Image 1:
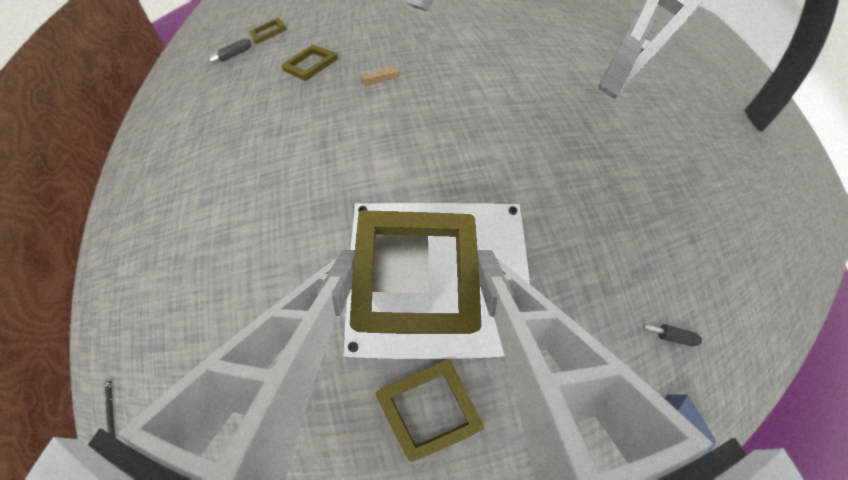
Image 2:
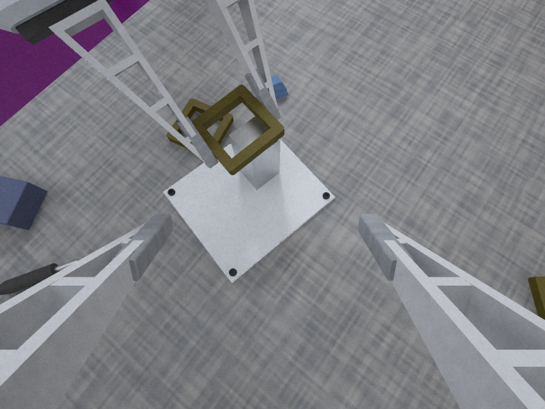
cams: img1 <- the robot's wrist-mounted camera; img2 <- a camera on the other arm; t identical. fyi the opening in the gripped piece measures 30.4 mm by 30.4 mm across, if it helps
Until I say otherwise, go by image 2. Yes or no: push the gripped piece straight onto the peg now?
No. Swing the gripped piece's tail end 3.9 deg right and 2.1 deg away from the camera, pivoting on its bottom. Shift the gripped piece 9.7 mm right and 2.3 mm toward the camera. Then guide it straight on.
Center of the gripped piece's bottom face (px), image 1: x=415, y=274
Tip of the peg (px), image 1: x=396, y=261
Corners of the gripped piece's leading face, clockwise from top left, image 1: x=360, y=218, x=470, y=222, x=476, y=333, x=352, y=332
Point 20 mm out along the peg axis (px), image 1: x=391, y=242
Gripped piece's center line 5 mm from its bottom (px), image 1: x=416, y=270
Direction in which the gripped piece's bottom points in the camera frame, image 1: [-0.08, 0.39, 0.92]
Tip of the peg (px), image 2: x=254, y=137
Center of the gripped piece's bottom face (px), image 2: x=238, y=131
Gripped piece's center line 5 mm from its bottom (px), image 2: x=236, y=127
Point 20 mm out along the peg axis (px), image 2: x=252, y=119
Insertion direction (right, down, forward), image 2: [0.01, 0.30, 0.95]
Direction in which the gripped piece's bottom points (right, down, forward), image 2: [0.07, 0.26, 0.96]
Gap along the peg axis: 5.7 mm
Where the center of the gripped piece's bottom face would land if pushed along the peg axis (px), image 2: x=239, y=136
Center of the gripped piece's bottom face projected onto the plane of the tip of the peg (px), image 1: x=416, y=278
